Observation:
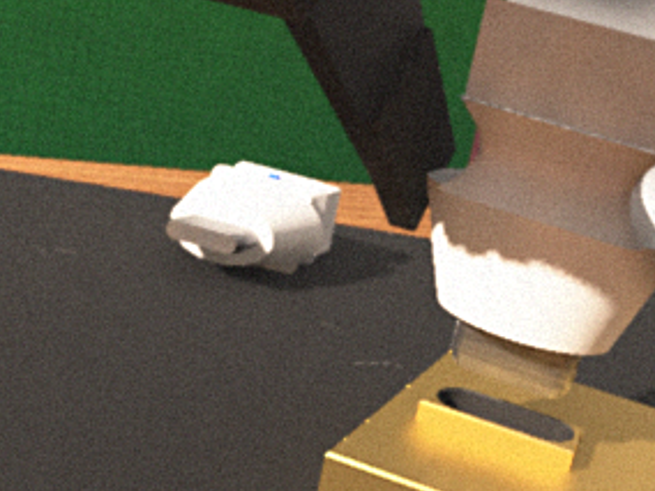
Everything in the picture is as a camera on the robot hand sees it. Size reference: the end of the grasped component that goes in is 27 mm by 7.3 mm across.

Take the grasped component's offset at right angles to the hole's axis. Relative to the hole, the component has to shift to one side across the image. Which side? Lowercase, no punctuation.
right
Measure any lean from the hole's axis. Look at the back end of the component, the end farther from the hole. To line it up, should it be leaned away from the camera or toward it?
Away
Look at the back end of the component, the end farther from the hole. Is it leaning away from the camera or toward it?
Toward it
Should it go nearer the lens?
No
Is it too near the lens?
Yes
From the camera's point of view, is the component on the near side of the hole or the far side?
The near side.
